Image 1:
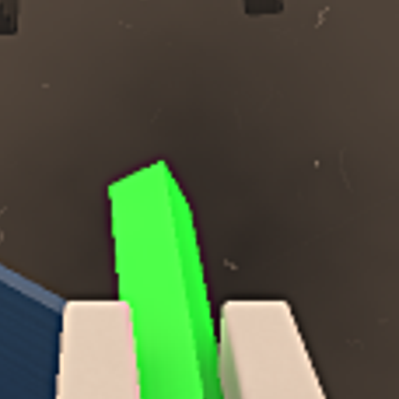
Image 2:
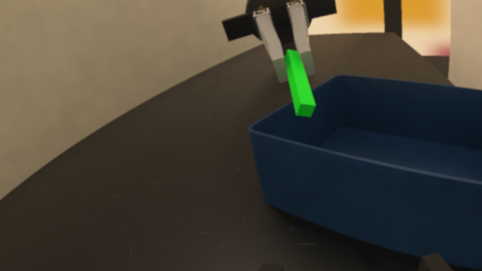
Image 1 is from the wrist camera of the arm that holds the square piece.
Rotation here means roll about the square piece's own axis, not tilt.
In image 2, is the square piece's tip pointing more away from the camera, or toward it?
Toward
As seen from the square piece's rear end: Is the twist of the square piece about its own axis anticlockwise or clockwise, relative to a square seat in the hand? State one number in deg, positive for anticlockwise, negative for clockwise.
28.8
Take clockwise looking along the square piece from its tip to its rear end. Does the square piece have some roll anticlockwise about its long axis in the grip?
No
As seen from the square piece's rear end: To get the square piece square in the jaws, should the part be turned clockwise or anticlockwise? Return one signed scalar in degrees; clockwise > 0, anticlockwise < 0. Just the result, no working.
28.8
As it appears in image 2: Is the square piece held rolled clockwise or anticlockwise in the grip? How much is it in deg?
Clockwise, 28.8°
